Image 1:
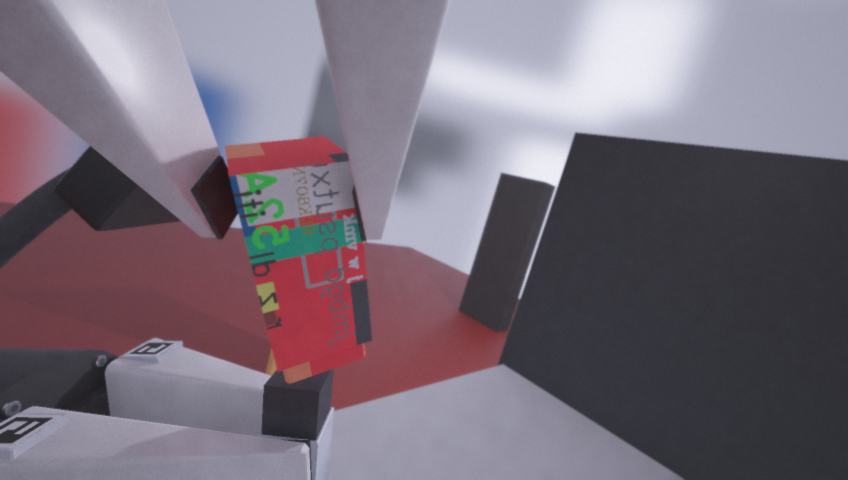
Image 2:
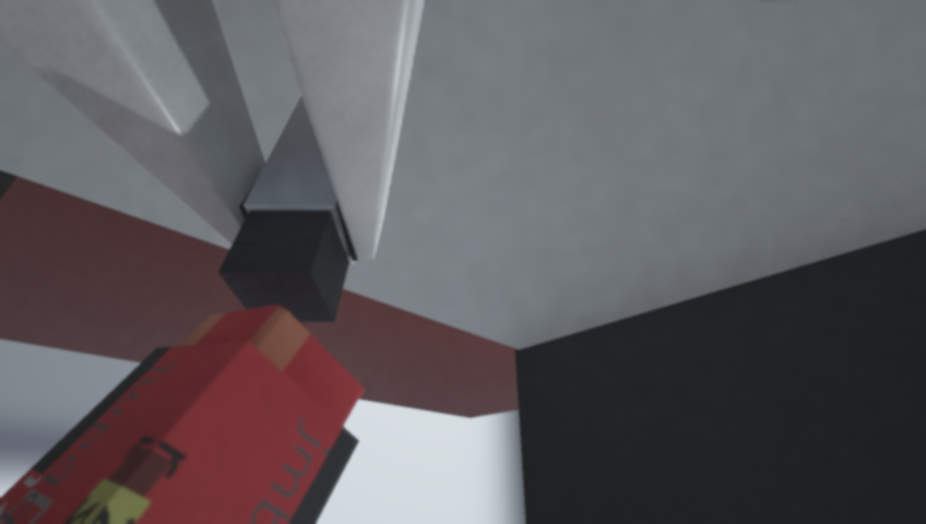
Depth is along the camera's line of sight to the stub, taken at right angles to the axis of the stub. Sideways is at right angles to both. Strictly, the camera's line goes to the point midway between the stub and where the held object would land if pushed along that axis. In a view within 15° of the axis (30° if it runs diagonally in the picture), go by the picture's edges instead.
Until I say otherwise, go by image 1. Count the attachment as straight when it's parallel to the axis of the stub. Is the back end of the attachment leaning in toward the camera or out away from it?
toward
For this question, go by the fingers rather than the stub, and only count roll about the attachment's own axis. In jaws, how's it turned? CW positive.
-29°
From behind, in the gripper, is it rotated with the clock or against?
against
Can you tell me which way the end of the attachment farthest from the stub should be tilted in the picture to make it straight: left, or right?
Right
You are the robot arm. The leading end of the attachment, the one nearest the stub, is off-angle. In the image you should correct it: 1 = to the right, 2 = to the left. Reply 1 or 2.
2
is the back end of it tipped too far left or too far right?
left
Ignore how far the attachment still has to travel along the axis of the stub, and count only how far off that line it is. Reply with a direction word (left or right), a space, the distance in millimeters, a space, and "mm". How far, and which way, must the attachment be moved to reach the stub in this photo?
left 5.7 mm
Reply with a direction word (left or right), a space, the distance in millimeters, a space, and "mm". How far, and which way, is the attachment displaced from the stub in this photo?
right 5.7 mm
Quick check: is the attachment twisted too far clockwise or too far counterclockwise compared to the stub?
counterclockwise
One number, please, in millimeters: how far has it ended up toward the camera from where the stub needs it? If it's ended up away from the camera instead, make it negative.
-1.4 mm
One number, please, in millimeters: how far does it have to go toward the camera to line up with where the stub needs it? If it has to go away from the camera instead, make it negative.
+1.4 mm
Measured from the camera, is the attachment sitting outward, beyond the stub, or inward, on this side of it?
Outward
